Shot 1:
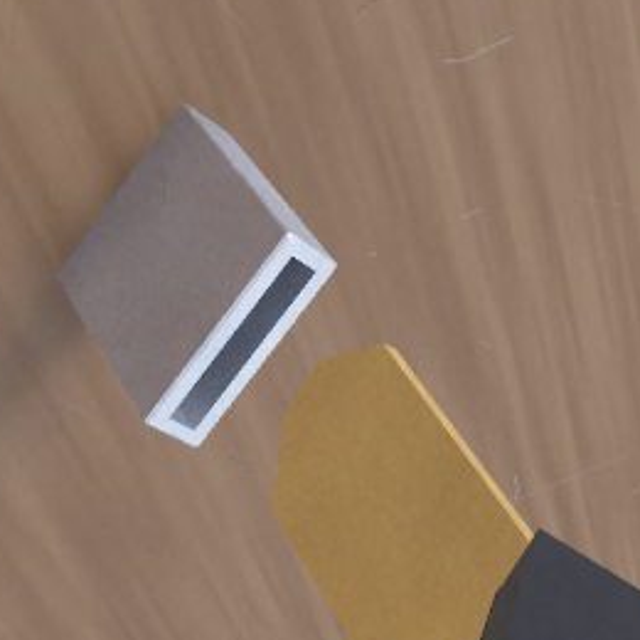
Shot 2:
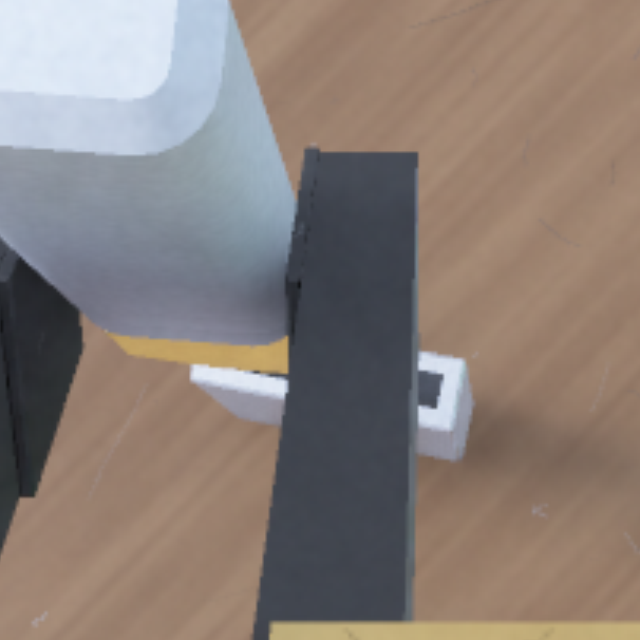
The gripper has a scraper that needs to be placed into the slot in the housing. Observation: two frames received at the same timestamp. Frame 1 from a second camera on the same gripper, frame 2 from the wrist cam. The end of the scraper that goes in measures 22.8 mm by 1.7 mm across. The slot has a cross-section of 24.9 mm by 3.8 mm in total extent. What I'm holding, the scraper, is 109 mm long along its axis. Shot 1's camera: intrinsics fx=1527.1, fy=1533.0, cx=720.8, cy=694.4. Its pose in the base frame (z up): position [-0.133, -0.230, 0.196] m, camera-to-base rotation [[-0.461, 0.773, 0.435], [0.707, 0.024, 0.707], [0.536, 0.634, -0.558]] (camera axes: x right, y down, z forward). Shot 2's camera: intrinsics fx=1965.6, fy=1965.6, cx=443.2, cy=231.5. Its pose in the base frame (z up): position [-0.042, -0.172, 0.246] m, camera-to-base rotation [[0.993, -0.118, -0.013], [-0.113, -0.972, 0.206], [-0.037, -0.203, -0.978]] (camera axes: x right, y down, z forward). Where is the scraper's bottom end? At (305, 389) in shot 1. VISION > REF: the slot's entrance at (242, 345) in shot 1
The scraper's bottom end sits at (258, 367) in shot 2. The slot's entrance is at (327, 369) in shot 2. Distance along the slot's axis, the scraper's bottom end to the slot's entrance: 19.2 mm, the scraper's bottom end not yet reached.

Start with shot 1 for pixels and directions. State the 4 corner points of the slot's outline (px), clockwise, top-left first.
(292, 255), (316, 271), (194, 431), (168, 418)

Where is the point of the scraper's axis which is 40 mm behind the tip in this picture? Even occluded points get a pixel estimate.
(458, 620)

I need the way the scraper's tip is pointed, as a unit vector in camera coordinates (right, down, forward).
[-0.52, -0.66, 0.54]

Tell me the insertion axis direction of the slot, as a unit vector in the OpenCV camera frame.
[-0.54, -0.63, 0.56]

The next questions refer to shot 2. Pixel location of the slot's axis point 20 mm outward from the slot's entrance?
(308, 342)

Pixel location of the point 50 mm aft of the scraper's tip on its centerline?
(195, 272)

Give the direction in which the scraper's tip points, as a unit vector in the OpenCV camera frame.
[0.00, 0.21, 0.98]

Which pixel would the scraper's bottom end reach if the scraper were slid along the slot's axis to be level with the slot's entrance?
(281, 391)

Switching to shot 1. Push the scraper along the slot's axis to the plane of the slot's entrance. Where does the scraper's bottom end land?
(242, 304)

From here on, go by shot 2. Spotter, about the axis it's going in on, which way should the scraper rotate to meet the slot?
Clockwise

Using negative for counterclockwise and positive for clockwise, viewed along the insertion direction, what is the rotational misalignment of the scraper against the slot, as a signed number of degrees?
-7°

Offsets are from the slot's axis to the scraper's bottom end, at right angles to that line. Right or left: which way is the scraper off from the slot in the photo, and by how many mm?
Left, 4.9 mm

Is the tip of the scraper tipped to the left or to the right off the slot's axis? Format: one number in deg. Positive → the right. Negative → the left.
-2

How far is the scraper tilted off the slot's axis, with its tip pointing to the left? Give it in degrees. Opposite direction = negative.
2

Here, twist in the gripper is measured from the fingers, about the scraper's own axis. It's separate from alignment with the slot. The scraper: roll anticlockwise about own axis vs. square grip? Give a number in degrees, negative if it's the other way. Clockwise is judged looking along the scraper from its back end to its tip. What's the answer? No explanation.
-5

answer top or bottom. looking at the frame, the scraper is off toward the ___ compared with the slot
bottom

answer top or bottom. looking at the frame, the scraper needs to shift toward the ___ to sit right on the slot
top

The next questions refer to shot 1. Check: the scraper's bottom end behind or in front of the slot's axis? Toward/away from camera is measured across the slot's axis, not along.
in front
